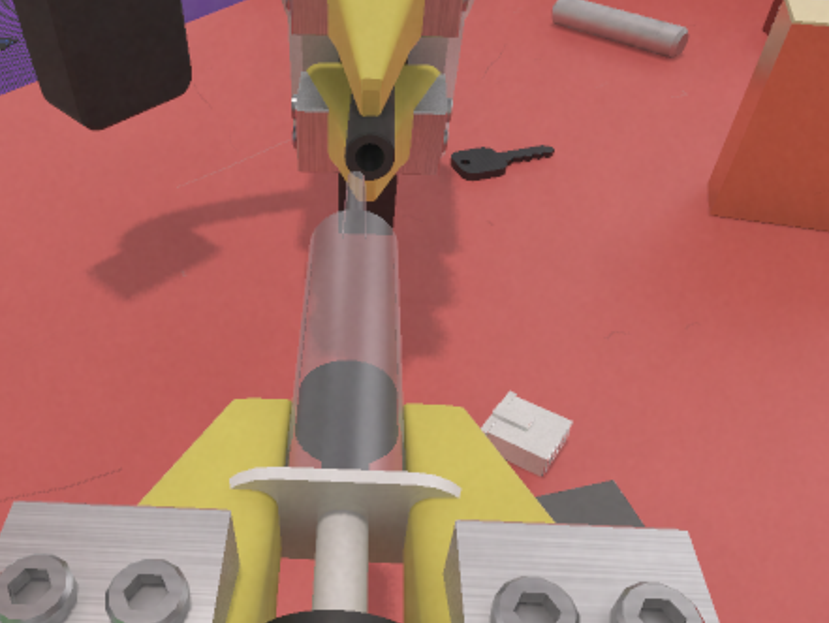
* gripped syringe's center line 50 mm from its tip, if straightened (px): x=340, y=381
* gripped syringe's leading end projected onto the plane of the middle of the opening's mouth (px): x=359, y=133
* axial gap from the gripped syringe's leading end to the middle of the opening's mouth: 18 mm

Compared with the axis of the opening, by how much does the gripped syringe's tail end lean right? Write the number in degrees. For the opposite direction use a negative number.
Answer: +1.1

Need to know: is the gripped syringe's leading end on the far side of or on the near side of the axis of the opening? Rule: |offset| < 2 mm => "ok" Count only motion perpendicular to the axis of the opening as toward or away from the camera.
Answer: near side
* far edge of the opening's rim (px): x=368, y=171

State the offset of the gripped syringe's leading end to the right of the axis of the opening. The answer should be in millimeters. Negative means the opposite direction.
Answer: -2

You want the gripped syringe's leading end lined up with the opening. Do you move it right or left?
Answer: right
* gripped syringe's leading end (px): x=356, y=179
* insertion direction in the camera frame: [0.08, -0.72, 0.69]
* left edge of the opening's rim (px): x=355, y=157
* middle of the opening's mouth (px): x=369, y=157

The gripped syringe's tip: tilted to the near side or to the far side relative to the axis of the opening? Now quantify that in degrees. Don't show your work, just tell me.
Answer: near side, 2.1 degrees
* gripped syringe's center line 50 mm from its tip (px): x=347, y=393
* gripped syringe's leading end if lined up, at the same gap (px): x=367, y=204
